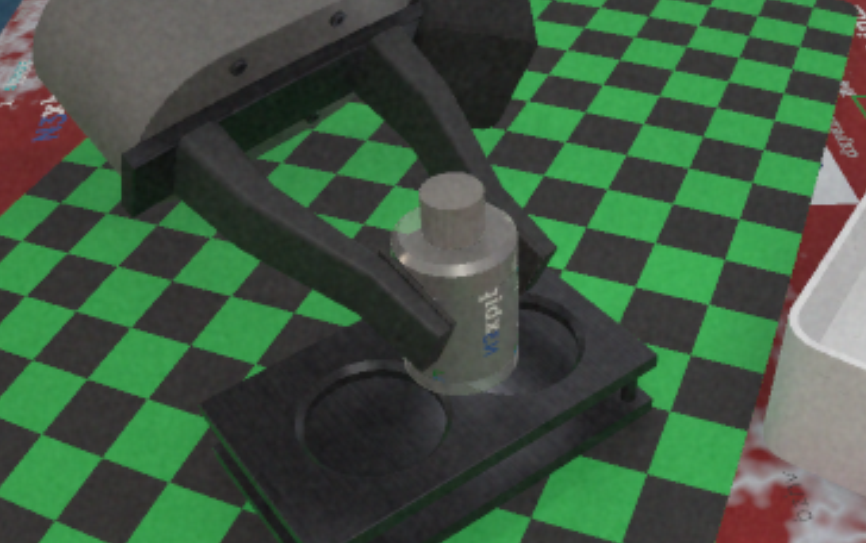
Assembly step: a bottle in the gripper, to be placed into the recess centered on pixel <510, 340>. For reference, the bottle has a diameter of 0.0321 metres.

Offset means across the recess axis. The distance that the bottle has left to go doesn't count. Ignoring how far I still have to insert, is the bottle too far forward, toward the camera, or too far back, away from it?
It's too far forward.
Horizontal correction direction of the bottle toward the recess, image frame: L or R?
R
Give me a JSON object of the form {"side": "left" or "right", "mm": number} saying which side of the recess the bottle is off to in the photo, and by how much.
{"side": "left", "mm": 14.4}
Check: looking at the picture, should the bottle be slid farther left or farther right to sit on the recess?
Farther right
